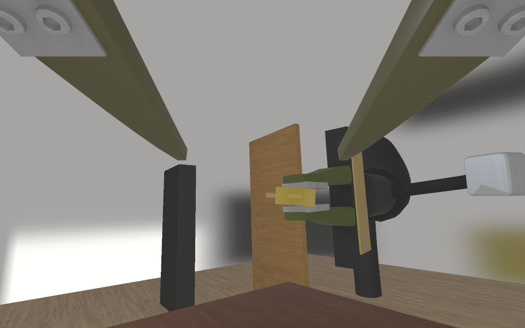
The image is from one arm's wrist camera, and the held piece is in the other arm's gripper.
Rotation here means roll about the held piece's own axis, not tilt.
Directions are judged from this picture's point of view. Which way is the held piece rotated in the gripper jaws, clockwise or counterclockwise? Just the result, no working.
clockwise
